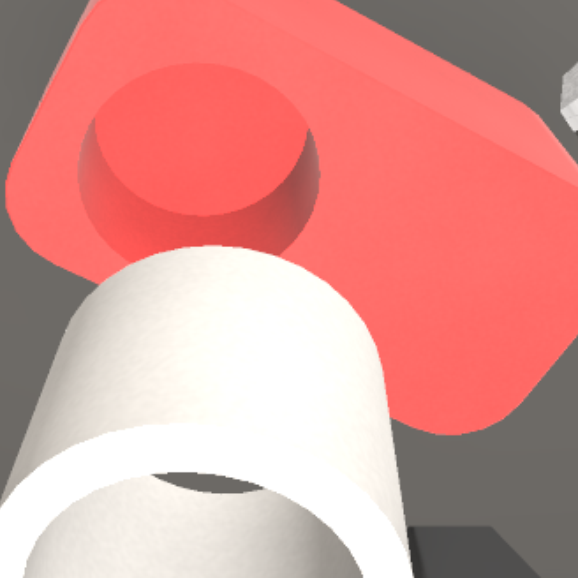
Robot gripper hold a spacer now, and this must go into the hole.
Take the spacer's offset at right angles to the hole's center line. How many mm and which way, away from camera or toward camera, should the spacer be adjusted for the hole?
4 mm toward the camera.
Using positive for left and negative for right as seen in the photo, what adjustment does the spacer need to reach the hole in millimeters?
+3 mm
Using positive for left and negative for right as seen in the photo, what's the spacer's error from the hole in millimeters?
-3 mm
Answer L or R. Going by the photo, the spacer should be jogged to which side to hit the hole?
L
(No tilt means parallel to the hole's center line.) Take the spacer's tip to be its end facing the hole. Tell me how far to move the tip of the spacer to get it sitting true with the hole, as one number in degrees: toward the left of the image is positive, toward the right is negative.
3.8°
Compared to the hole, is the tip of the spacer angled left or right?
Right.
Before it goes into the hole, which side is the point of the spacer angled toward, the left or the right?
It's angled toward the right.
